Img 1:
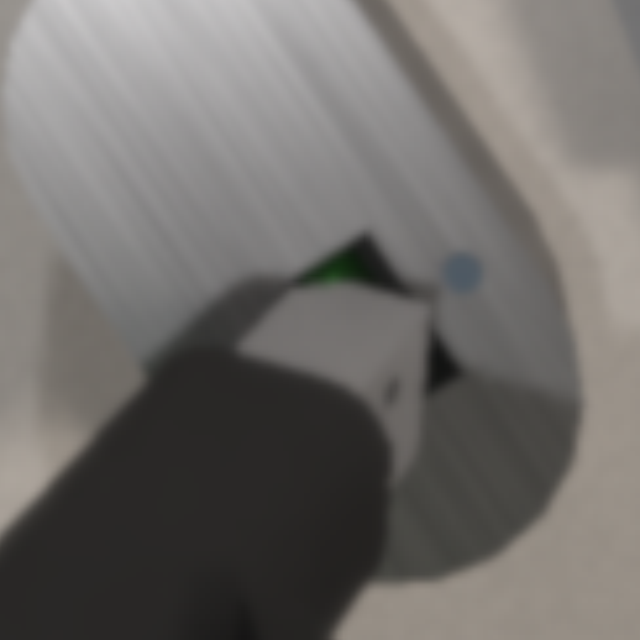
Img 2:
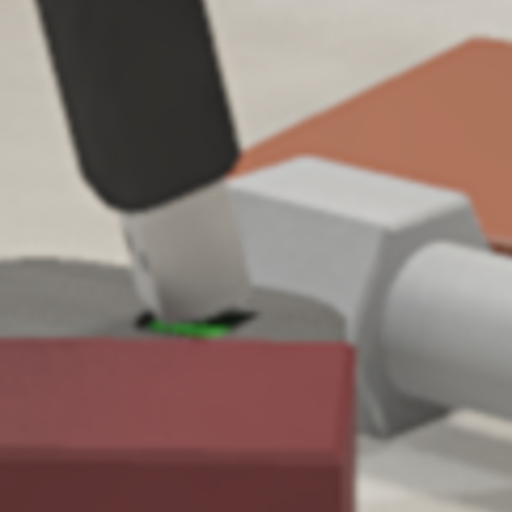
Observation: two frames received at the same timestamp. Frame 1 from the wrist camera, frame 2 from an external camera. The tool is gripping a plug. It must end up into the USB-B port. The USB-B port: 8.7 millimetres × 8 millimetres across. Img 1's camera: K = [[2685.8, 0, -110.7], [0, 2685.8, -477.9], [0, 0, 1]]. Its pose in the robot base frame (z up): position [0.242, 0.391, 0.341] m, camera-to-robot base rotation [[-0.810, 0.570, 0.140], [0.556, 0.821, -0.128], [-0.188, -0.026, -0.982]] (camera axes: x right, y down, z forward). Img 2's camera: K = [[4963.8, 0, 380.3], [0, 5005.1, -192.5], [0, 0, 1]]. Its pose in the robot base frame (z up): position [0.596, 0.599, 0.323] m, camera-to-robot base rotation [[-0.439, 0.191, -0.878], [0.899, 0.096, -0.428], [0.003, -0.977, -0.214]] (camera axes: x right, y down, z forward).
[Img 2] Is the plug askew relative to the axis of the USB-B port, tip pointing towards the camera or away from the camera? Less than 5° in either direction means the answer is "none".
Away
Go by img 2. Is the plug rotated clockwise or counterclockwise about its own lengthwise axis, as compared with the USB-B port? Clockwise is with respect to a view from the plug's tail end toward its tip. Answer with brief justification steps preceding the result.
Across its tip, its midline runs from [151, 311] to [235, 275]
Matched to the USB-B port, that would run from [173, 321] to [213, 265]
So it's rolled about 41° clockwise
Answer: Clockwise
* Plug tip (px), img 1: [355, 357]
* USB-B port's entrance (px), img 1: [352, 341]
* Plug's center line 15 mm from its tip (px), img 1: [247, 491]
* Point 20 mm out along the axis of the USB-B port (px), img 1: [344, 465]
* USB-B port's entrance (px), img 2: [190, 319]
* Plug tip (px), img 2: [193, 293]
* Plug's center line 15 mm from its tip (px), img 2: [153, 136]
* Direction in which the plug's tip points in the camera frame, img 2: [0.19, 0.85, 0.49]
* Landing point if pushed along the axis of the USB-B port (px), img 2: [193, 320]
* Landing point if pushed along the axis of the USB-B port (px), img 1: [356, 345]
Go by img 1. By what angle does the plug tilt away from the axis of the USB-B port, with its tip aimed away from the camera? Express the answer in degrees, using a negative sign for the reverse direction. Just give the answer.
-11
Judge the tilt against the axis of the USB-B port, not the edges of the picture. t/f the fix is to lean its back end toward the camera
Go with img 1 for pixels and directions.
true
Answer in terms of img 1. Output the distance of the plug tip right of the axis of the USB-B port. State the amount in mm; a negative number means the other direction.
+0.2
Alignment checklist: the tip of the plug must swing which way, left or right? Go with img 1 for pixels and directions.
left
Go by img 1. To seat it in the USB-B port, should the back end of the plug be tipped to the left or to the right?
right
